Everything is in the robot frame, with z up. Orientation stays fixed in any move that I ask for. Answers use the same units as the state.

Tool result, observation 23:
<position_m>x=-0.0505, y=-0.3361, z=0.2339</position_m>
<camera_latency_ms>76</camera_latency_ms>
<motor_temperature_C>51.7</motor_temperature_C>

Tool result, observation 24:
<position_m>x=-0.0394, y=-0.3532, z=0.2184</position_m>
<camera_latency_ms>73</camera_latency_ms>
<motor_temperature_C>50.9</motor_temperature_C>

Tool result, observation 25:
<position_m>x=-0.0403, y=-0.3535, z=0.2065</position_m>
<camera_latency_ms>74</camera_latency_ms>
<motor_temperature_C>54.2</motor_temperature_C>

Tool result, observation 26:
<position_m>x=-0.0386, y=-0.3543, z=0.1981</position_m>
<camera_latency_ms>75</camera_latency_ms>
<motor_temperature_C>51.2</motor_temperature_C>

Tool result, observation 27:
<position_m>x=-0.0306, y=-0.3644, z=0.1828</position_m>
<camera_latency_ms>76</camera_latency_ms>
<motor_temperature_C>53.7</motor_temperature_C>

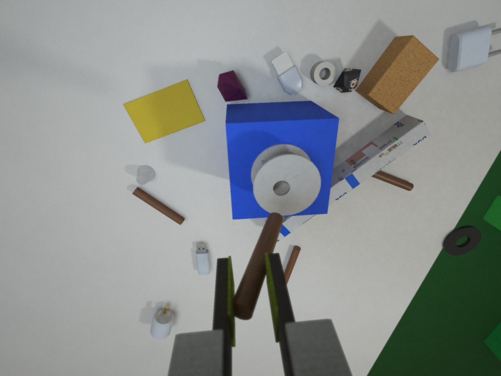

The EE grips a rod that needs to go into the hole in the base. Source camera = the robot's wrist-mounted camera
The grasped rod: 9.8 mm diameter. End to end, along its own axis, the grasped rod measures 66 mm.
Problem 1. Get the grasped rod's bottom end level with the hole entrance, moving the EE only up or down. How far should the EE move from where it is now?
x=0.0000, y=0.0000, z=-0.0391
